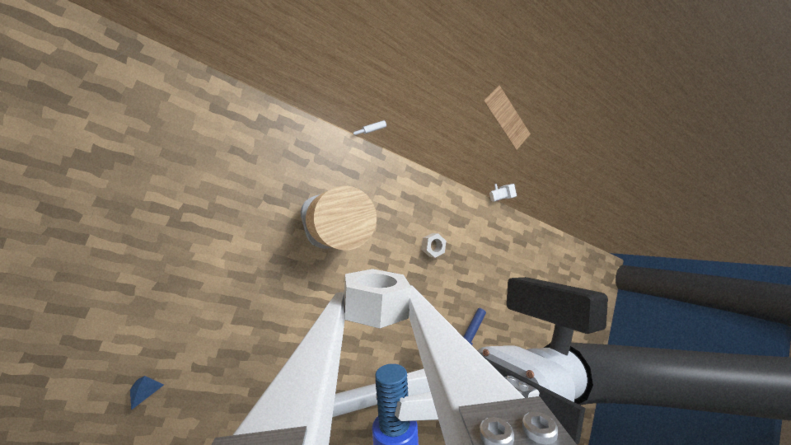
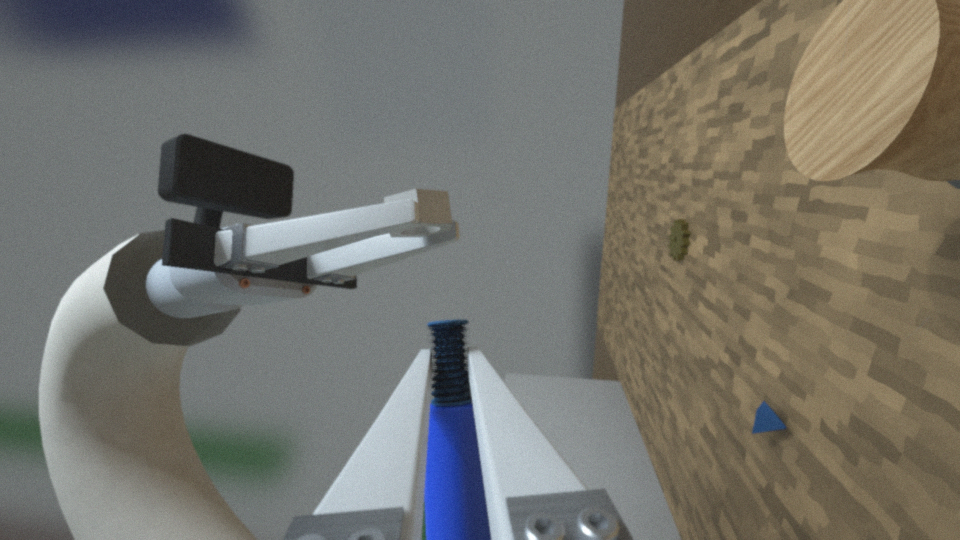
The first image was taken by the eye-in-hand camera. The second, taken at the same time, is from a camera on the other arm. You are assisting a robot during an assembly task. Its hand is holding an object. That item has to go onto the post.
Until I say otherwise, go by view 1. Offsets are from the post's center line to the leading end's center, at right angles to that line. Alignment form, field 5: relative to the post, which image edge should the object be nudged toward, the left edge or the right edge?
Right edge

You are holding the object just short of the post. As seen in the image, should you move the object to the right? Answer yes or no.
Yes

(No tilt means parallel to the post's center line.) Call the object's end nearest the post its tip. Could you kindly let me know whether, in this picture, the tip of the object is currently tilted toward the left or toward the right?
The tip is tilted toward the left.

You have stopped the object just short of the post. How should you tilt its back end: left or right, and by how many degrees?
Left, 8°

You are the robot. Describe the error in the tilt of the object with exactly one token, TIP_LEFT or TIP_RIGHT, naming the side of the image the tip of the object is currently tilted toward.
TIP_LEFT

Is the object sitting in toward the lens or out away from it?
in

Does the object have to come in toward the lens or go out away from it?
out
